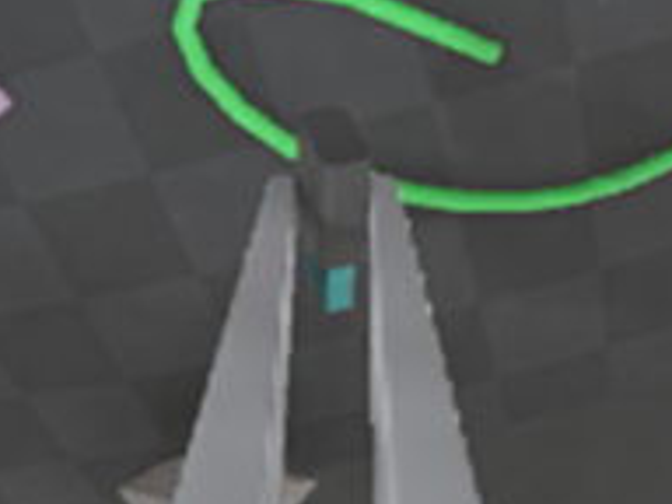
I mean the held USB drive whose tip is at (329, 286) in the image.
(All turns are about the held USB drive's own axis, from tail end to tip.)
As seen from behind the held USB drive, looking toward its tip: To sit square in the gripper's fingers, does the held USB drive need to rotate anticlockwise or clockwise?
Clockwise
